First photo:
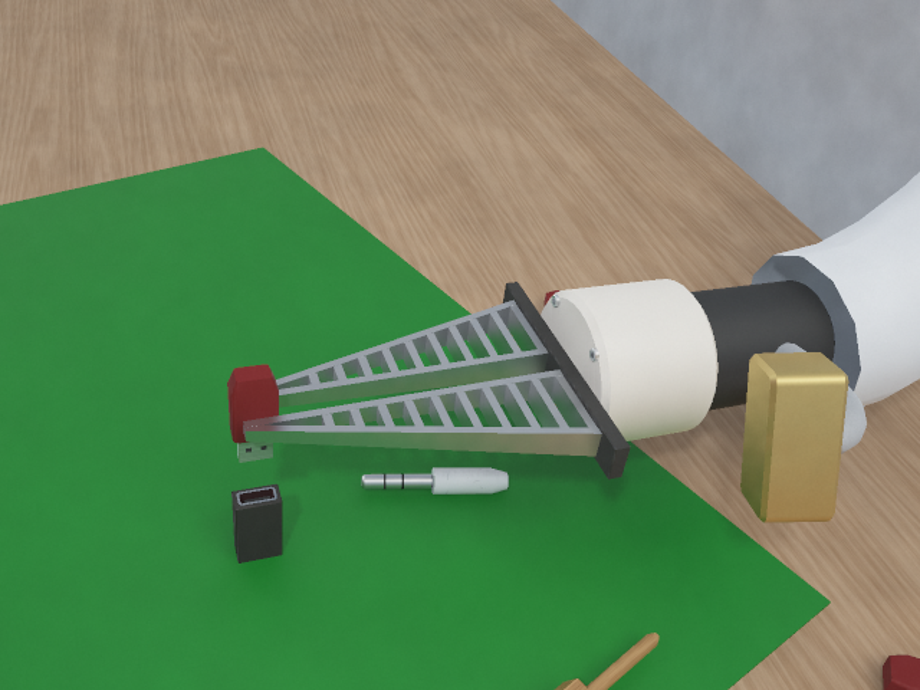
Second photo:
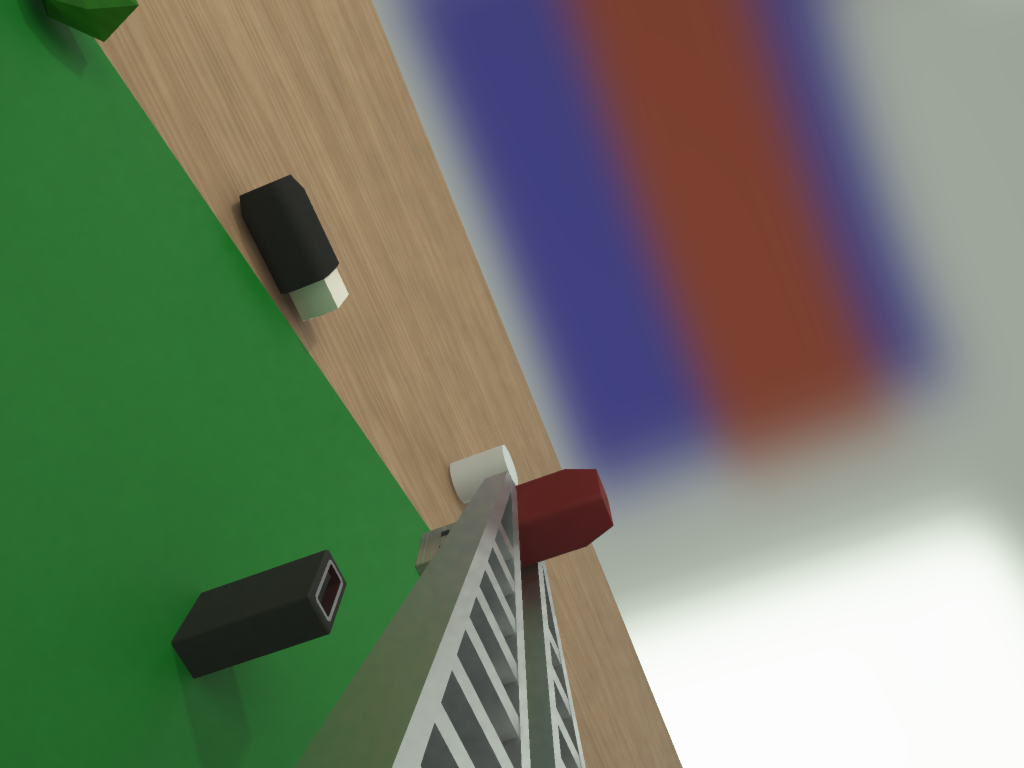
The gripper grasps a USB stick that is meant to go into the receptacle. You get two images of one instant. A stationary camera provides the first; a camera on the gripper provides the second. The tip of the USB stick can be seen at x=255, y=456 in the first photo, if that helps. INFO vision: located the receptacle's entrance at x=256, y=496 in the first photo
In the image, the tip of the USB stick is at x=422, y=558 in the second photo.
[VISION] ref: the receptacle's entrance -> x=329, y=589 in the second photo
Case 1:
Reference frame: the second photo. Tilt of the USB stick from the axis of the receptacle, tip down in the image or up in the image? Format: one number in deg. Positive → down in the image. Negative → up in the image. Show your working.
Tip at x=422, y=558
30 mm back along its center line: x=563, y=510
If it were straight, that would be at x=563, y=510
The difference has a component of 0.2 px down in the image
At about 5.22 px/mm, that's 0.2 / 5.22 = 0.0 mm
Its rear end leans asin(0.0 / 30) = 0° that way
Final answer: 0
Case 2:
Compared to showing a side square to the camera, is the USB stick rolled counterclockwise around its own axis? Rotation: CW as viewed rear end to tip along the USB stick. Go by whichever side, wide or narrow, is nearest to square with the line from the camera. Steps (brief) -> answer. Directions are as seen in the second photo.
Across its tip, its midline runs from x=417, y=549 to x=426, y=567
Square to the camera, that would run from x=418, y=547 to x=425, y=569
So it's rolled about 29° counterclockwise
Final answer: Yes
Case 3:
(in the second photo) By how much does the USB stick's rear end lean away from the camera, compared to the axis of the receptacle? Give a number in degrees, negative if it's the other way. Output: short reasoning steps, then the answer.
If it were straight, the USB stick would be seen about 73° from end-on
It's seen about 73° from end-on
Its rear end leans 73 - 73 = 0°
Final answer: 0
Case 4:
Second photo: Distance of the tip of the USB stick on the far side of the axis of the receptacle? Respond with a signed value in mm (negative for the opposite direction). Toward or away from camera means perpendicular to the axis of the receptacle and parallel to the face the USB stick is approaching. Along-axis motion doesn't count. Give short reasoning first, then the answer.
The second photo: tip at x=422, y=558, receptacle at x=329, y=589
The first photo: tip at x=255, y=456, receptacle at x=256, y=496
Let g be the gap along the axis, d the offset away from the second photo's camera, and s the offset downward in the second photo
s ≈ 0.0 mm
In the second photo it looks 18.7 mm out along the axis: 0.92 g + 0.4 d = 18.7
In the first photo it looks 0.0 mm across the axis (right is positive): -0.94 d + 0.35 s = 0.0
Solving: g = 20.3 mm, d = 0.0 mm
Final answer: 0.0
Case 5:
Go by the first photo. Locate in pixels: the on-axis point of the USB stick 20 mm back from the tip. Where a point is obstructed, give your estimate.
x=253, y=414
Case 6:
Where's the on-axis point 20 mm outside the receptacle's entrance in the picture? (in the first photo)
x=255, y=457
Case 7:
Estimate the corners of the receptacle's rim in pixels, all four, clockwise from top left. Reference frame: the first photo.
x=238, y=494, x=272, y=488, x=274, y=497, x=240, y=503
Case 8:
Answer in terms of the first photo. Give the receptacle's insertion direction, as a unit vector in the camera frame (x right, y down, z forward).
[-0.11, 0.79, 0.60]
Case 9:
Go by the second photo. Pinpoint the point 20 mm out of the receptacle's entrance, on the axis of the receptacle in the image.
x=420, y=558
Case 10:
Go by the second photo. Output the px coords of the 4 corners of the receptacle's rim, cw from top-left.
x=330, y=562, x=341, y=581, x=328, y=618, x=317, y=598
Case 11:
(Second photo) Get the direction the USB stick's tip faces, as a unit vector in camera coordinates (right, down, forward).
[-0.93, 0.34, 0.13]
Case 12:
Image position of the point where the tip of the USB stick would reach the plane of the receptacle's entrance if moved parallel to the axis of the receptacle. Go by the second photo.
x=329, y=589
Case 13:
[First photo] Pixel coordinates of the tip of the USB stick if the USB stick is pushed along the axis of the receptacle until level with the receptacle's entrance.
x=256, y=496
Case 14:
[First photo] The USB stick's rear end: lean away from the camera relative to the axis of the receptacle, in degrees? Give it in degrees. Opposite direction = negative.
0
